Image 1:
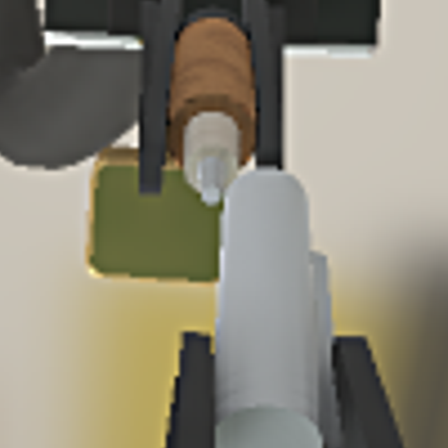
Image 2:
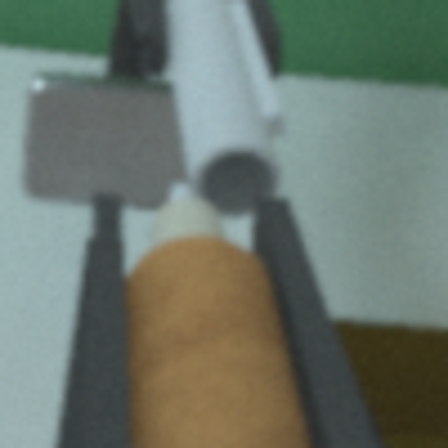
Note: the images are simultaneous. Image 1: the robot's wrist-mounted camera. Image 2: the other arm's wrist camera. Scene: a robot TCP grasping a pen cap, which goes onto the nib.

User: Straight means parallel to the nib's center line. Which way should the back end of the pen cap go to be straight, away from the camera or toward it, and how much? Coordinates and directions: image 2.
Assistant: Away from the camera, 7 degrees.
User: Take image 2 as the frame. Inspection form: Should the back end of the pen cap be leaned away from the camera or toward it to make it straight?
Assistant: The back end should be leaned 7° away from the camera.
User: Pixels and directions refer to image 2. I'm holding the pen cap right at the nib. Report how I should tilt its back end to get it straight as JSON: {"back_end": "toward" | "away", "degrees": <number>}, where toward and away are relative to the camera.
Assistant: {"back_end": "away", "degrees": 7}
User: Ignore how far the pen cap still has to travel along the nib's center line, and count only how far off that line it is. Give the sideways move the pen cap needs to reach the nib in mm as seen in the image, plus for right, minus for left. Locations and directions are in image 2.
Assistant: -7.1 mm
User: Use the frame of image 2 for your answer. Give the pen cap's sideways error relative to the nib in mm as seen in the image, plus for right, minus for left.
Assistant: +7.1 mm
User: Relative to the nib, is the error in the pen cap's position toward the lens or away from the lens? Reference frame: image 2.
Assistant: Away from the lens
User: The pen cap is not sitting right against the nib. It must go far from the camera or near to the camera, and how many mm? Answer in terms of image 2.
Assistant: Near to the camera, by 3.2 mm.
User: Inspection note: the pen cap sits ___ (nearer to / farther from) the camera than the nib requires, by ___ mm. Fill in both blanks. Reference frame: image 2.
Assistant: Farther from, 3.2 mm
